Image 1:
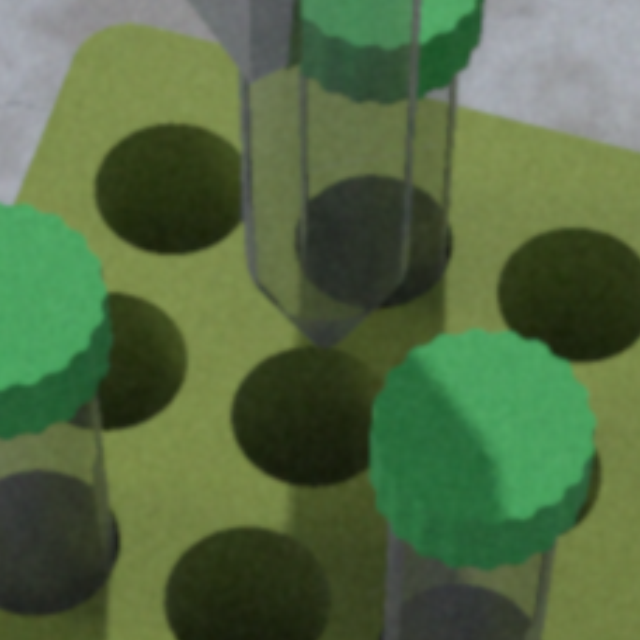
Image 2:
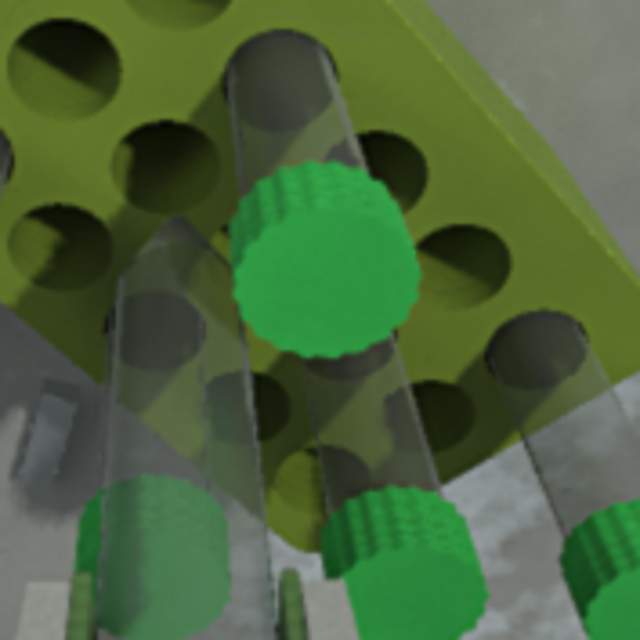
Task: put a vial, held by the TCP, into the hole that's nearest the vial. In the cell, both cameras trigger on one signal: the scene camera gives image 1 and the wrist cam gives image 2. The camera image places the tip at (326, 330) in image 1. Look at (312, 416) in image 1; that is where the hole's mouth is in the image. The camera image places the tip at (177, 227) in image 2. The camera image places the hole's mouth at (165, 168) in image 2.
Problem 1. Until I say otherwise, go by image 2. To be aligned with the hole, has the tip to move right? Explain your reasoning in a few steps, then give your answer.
Tip at (177, 227), hole at (165, 168)
Gap along the axis ≈ 16.8 mm
Pushed straight in, it lands at (176, 168)
Its miss has a component of 10.4 px right
Scale that way ≈ 5.85 px/mm
Offset = 10.4 / 5.85 = 1.8 mm
Final answer: No

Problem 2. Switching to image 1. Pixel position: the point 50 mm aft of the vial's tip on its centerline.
(328, 48)

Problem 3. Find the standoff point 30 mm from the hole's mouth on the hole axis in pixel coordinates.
(312, 271)

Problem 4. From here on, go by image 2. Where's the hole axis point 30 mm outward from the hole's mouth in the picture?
(166, 282)

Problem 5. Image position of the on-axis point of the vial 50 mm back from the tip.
(183, 503)

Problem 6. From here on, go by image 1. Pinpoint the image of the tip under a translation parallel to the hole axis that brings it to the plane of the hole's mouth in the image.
(325, 409)
